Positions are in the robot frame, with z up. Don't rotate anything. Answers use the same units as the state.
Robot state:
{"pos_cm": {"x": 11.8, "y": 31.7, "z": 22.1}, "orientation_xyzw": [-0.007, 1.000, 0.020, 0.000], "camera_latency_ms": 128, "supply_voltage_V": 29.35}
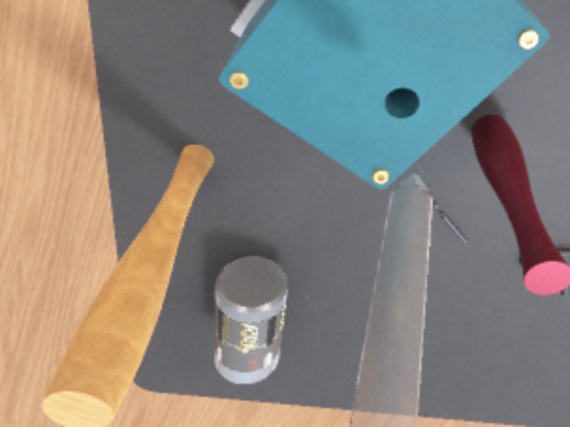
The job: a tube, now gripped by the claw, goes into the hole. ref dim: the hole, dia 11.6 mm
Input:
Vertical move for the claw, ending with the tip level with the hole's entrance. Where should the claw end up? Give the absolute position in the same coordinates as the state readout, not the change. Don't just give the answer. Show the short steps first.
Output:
Now at {"x": 11.8, "y": 31.7, "z": 22.1}
Move by {"x": 0.0, "y": 0.0, "z": -3.6}
x: 11.8 + 0.0 = 11.8
y: 31.7 + 0.0 = 31.7
z: 22.1 - 3.6 = 18.5
Final answer: {"x": 11.8, "y": 31.7, "z": 18.5}
